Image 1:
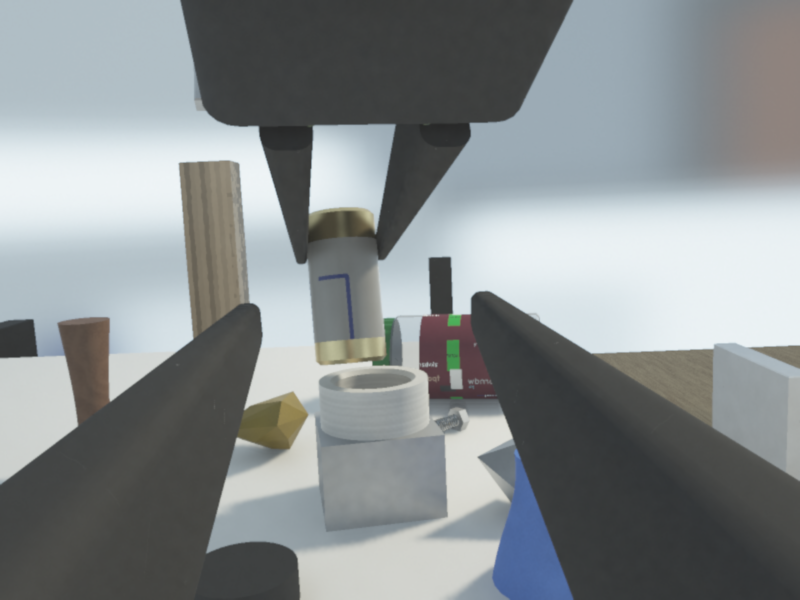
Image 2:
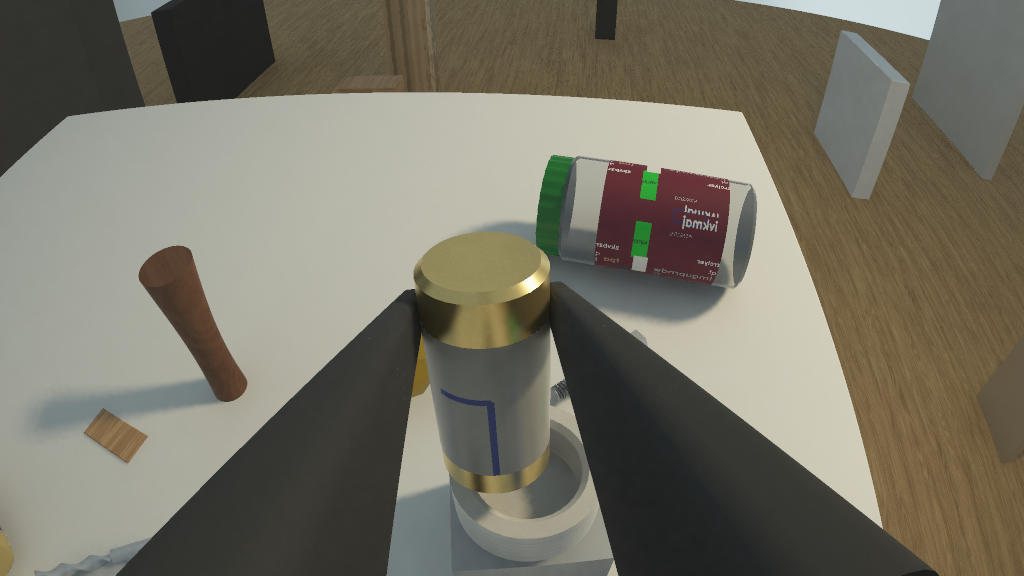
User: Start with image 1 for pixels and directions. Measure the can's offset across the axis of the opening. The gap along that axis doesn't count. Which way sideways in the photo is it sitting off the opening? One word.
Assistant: left
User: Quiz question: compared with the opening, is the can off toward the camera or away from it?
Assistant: Toward it
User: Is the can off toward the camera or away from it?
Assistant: toward
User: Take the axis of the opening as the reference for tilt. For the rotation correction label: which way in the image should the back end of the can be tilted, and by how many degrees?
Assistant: Right, 2°
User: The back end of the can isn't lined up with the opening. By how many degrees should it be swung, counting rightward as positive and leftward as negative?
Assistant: +2°
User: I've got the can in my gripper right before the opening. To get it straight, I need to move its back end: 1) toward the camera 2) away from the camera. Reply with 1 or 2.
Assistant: 1
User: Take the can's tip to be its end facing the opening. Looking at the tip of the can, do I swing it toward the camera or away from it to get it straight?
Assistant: Away
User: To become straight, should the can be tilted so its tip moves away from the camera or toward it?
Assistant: It should be tilted so its tip moves away from the camera.
